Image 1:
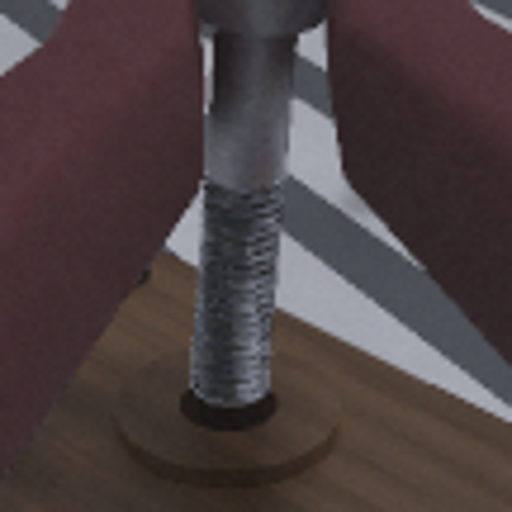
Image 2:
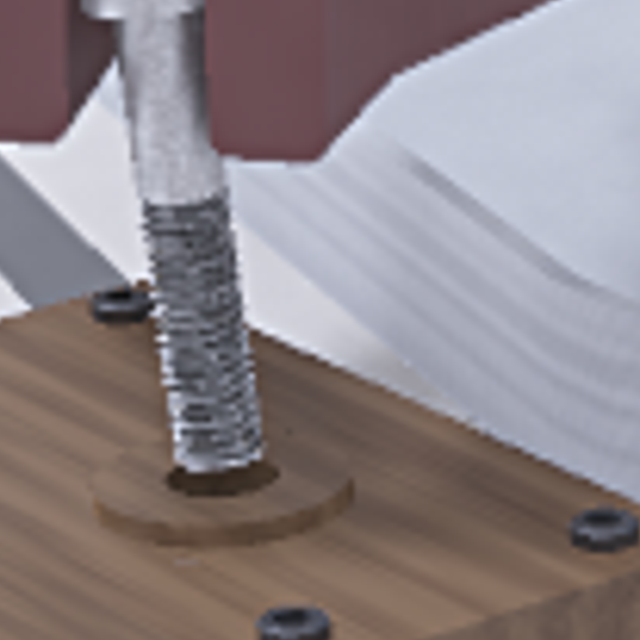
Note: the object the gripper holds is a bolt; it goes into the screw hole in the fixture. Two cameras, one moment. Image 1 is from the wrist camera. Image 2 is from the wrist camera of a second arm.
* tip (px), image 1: [228, 387]
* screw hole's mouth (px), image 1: [228, 403]
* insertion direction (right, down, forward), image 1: [-0.01, 0.94, 0.34]
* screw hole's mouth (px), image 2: [221, 476]
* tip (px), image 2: [220, 455]
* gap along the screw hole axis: 1 mm
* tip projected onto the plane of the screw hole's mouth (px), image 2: [221, 476]
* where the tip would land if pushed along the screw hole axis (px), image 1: [228, 403]
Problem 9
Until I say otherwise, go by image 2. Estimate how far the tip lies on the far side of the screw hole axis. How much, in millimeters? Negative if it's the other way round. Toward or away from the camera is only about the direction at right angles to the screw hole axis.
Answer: 0
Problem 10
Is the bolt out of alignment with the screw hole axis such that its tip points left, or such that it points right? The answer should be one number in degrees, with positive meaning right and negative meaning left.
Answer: 4
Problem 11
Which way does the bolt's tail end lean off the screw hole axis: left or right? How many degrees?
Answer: 4 degrees left
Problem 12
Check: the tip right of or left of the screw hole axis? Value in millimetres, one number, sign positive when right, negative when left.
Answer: 0
